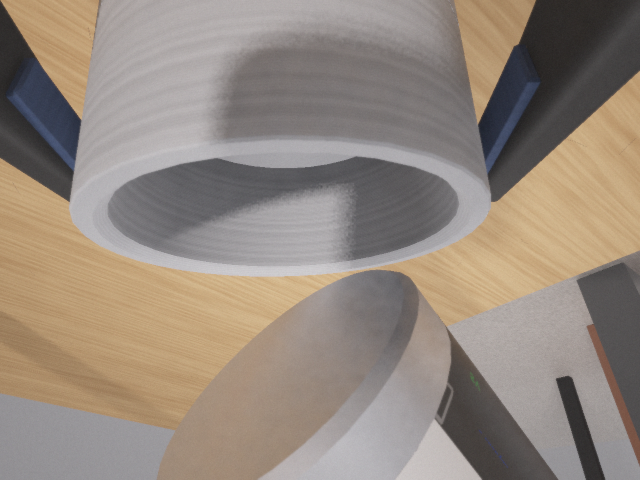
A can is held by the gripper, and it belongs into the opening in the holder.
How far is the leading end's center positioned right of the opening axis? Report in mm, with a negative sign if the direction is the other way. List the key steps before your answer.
Leading end at (280, 362), opening at (290, 238)
Gap along the axis ≈ 25.1 mm
Pushed straight in, it lands at (277, 249)
Its miss has a component of 12.4 px left
Scale that way ≈ 4.52 px/mm
Offset = 12.4 / 4.52 = 2.7 mm
Answer: -2.7
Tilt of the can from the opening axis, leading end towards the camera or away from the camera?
towards
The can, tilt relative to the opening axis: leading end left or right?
left
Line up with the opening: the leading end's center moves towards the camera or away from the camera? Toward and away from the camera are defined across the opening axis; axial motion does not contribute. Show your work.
Leading end at (280, 362), opening at (290, 238)
Gap along the axis ≈ 25.1 mm
Pushed straight in, it lands at (277, 249)
Its miss has a component of 9.9 px away from the camera
Scale that way ≈ 1.26 px/mm
Offset = 9.9 / 1.26 = 7.9 mm
Answer: towards
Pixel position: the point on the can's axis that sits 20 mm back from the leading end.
(335, 428)
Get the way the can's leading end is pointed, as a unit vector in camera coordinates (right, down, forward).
[-0.60, -0.78, -0.17]
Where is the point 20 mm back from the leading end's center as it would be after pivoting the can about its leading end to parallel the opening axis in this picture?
(282, 468)
